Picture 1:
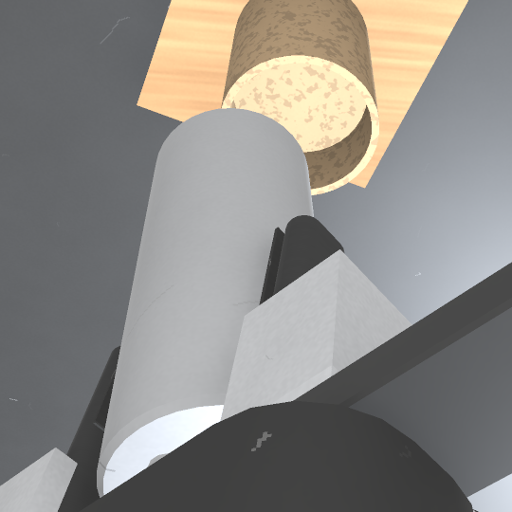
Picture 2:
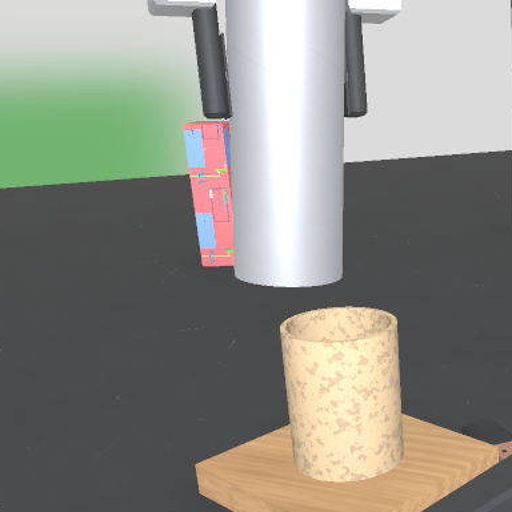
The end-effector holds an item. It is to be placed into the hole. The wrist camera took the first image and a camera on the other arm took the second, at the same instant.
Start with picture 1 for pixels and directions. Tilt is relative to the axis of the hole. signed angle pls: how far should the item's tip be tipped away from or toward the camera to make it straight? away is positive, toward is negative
-3.9°

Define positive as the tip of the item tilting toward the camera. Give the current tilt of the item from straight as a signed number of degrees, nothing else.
-3.9

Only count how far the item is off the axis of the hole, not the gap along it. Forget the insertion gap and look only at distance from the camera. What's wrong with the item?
Too far from the camera.

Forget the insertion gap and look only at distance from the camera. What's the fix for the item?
Move it toward the camera.

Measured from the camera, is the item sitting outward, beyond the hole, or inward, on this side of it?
Outward

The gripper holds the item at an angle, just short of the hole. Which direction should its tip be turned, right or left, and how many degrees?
Right, 3.2 degrees

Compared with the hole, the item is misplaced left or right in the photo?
Left
